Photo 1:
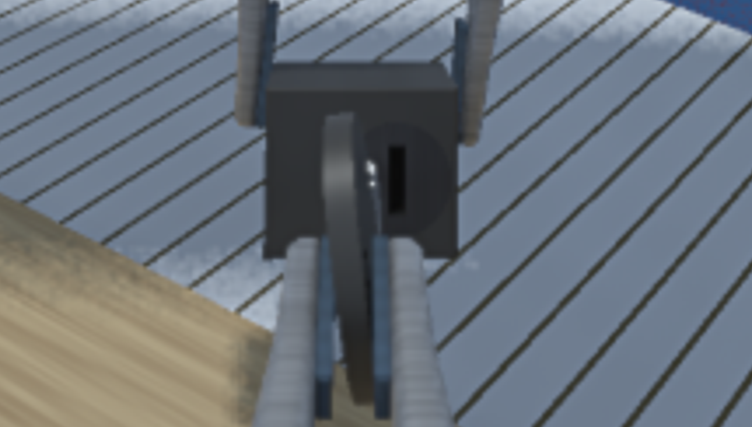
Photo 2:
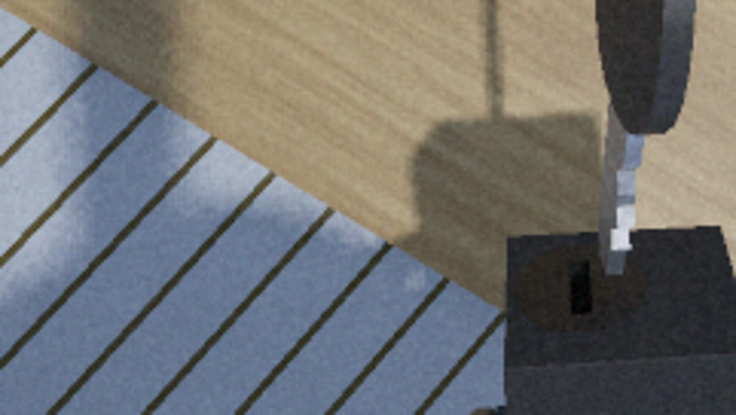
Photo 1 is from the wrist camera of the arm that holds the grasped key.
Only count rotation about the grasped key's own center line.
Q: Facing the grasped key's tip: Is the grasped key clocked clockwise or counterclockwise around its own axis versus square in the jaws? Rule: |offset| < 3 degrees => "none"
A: Clockwise

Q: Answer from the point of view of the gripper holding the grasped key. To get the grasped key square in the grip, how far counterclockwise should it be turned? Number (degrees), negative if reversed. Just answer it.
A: -8

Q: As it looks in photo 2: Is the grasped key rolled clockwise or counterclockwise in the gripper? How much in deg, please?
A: Counterclockwise, 8 degrees
